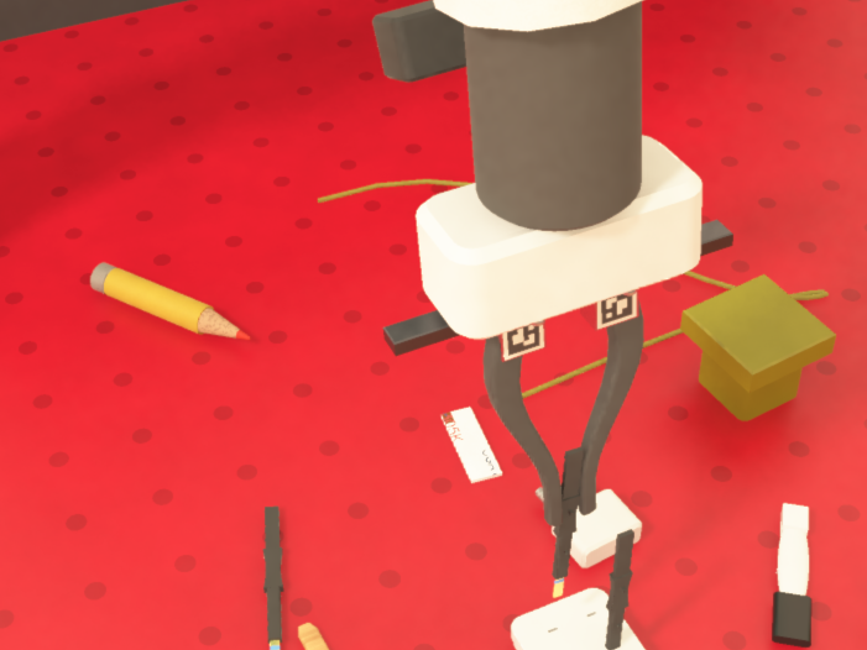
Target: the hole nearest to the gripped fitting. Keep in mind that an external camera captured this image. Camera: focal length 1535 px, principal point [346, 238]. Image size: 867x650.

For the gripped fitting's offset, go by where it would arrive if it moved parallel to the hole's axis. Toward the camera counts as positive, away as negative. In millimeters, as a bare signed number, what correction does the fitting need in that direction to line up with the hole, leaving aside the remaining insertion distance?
1.1

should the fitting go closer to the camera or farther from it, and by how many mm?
closer to the camera, 1.1 mm

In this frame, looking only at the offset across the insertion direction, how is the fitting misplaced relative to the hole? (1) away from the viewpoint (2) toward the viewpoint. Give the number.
1

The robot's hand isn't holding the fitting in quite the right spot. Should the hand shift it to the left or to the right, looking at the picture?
It should shift it to the left.

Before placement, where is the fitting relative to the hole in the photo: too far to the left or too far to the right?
It's too far to the right.
